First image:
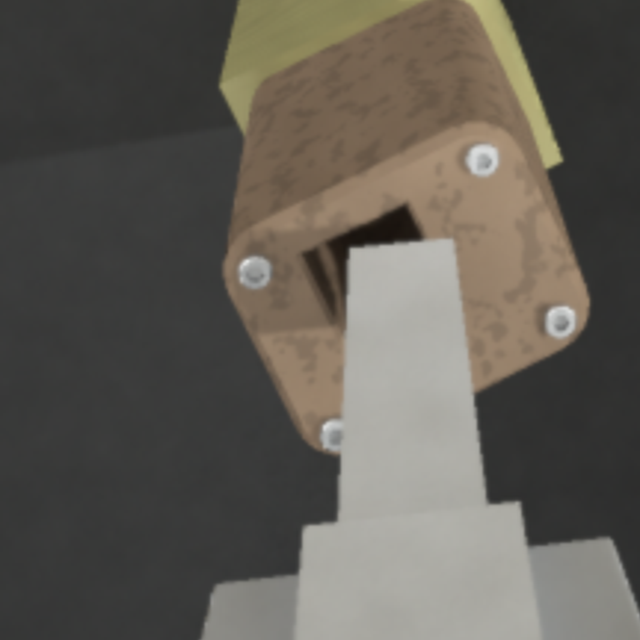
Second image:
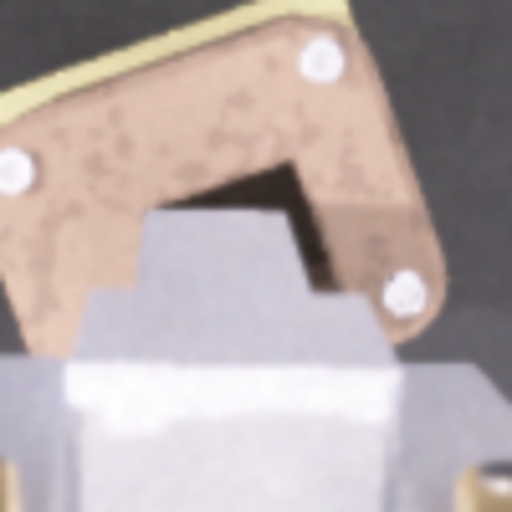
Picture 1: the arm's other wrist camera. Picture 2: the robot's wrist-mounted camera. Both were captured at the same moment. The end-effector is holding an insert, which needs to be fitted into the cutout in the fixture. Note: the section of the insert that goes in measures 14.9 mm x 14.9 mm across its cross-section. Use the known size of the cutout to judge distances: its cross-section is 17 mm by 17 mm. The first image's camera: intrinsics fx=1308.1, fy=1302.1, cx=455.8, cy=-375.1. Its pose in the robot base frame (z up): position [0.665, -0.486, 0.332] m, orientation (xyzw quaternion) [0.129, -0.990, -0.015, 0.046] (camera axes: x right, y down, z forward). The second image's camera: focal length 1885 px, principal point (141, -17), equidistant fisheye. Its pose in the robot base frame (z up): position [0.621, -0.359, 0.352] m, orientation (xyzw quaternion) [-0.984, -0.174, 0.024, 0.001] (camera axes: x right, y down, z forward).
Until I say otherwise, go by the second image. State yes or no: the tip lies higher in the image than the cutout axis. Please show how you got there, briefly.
Tip at (213, 278), cutout at (247, 255)
Gap along the axis ≈ 7.3 mm
Pushed straight in, it lands at (213, 268)
Its miss has a component of 13.2 px down in the image
Scale that way ≈ 8.8 px/mm
Offset = 13.2 / 8.8 = 1.5 mm
=> no
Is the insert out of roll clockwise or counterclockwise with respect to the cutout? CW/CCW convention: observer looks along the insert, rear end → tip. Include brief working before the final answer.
Across its tip, its midline runs from (144, 276) to (282, 279)
Matched to the cutout, that would run from (148, 300) to (278, 255)
So it's rolled about 21° clockwise
=> clockwise
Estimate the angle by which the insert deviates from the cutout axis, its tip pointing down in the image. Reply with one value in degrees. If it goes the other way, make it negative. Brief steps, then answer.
Tip at (213, 278)
50 mm back along its center line: (221, 390)
If it were straight, that would be at (208, 366)
The difference has a component of 24.1 px down in the image
At about 11.85 px/mm, that's 24.1 / 11.85 = 2.0 mm
Its rear end leans asin(2.0 / 50) = 2° that way, so its tip points up in the image
=> -2
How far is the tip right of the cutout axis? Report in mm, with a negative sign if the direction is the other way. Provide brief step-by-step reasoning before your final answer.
Tip at (213, 278), cutout at (247, 255)
Gap along the axis ≈ 7.3 mm
Pushed straight in, it lands at (213, 268)
Its miss has a component of 33.4 px left
Scale that way ≈ 8.92 px/mm
Offset = 33.4 / 8.92 = 3.7 mm
=> -3.7
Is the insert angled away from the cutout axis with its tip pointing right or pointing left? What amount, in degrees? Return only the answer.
1 degree left
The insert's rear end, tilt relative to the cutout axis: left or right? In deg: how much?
1 degree right
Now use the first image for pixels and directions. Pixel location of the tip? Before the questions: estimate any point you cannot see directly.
(405, 294)
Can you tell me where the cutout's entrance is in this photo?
(378, 280)
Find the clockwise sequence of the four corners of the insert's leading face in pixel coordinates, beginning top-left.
(349, 248), (453, 238), (460, 340), (356, 351)
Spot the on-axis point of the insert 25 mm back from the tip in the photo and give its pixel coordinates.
(409, 398)
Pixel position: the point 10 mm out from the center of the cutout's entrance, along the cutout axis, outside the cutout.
(380, 319)
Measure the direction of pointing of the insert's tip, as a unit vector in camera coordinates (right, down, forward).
[-0.06, 0.00, 1.00]
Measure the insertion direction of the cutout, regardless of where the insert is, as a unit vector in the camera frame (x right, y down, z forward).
[-0.09, -0.04, 1.00]
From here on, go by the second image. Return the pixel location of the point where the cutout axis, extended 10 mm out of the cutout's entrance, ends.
(248, 268)
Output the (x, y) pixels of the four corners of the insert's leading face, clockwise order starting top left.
(145, 208), (284, 211), (280, 346), (143, 343)
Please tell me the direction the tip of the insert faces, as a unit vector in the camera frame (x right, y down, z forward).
[0.02, -0.03, 1.00]
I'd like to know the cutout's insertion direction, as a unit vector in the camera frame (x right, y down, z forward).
[0.05, 0.01, 1.00]
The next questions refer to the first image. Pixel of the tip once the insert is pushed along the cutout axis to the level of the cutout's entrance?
(402, 267)
